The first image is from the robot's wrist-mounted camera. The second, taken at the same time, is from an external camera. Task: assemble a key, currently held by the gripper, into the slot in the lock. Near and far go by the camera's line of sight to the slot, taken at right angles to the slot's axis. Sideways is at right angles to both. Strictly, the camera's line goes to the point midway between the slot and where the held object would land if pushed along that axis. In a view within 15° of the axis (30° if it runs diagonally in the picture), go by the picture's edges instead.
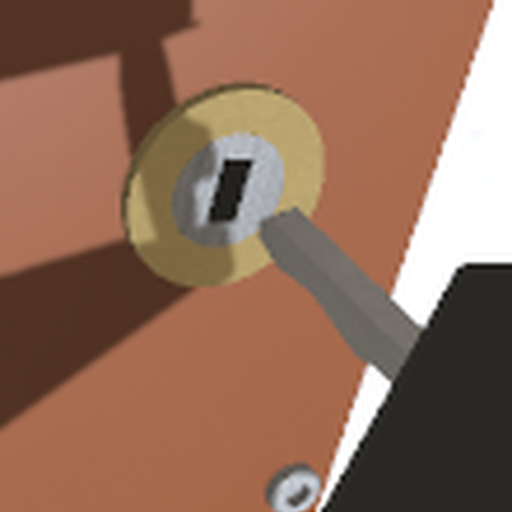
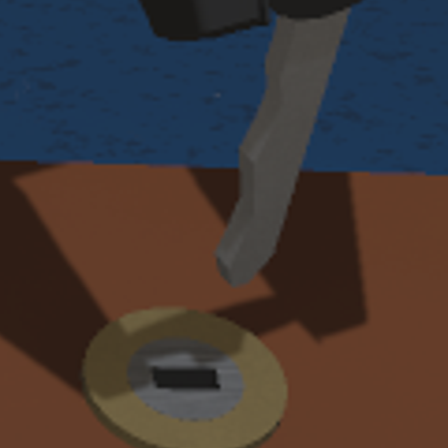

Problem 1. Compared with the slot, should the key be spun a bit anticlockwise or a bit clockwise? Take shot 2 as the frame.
clockwise
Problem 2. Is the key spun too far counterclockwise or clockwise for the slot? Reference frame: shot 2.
Counterclockwise
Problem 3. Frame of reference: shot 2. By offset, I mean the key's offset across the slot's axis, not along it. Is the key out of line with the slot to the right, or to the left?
right
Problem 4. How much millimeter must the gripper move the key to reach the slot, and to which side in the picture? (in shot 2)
1.6 mm to the left
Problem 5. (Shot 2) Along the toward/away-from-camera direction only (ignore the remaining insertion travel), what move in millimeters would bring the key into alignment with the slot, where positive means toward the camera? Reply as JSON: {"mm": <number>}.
{"mm": 3.4}
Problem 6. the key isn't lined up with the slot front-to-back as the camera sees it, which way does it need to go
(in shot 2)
forward, toward the camera
